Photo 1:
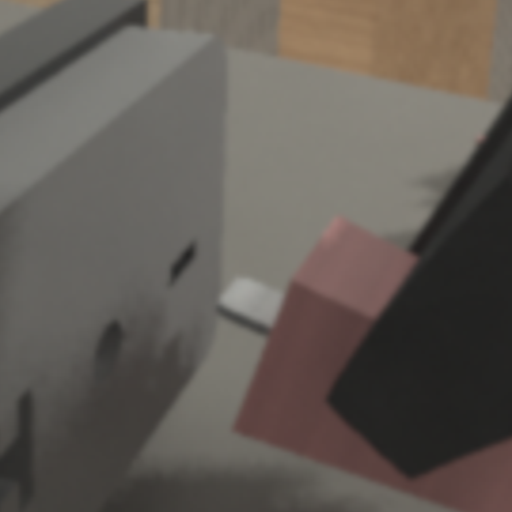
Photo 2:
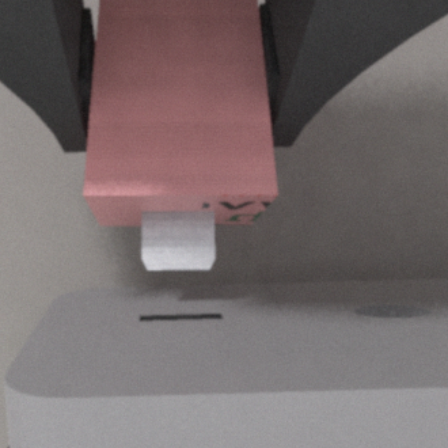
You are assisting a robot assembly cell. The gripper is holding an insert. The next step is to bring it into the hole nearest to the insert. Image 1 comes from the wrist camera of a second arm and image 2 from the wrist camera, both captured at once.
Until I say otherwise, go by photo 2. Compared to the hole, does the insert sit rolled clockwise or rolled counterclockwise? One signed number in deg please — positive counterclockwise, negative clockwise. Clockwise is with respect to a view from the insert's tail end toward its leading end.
0
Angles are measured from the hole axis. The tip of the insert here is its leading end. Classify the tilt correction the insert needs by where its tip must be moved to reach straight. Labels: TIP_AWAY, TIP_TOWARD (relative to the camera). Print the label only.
TIP_AWAY
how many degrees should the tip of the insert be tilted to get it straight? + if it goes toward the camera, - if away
-17°
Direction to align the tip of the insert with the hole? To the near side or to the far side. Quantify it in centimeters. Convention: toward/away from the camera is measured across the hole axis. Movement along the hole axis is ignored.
near side, 0.40 cm
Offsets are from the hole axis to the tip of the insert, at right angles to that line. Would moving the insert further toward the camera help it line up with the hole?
Yes
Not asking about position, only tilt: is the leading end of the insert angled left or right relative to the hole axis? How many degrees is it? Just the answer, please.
left, 1°
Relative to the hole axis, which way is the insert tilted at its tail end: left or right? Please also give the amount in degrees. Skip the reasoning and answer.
right, 1°
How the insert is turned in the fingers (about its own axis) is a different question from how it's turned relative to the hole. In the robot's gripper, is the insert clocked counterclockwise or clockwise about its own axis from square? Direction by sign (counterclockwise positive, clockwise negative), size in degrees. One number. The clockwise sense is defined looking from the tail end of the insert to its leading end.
0
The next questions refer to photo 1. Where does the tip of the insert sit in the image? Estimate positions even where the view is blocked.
(226, 293)
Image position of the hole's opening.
(182, 262)
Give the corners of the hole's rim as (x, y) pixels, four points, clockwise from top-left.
(195, 237), (195, 257), (169, 288), (169, 268)
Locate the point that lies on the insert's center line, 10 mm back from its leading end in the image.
(290, 322)
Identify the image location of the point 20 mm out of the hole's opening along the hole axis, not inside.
(319, 280)
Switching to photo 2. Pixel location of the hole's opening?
(180, 317)
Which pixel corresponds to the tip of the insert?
(178, 270)
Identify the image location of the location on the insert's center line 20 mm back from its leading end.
(177, 147)
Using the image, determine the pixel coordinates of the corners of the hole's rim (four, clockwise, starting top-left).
(139, 315), (221, 313), (223, 318), (139, 321)
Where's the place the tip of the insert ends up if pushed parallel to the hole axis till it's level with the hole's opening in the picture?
(179, 310)
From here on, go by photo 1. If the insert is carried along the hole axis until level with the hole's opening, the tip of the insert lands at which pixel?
(182, 287)
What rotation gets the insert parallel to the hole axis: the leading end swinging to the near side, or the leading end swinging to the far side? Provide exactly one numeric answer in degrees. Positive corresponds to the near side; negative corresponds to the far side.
-6
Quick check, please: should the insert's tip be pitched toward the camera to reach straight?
No
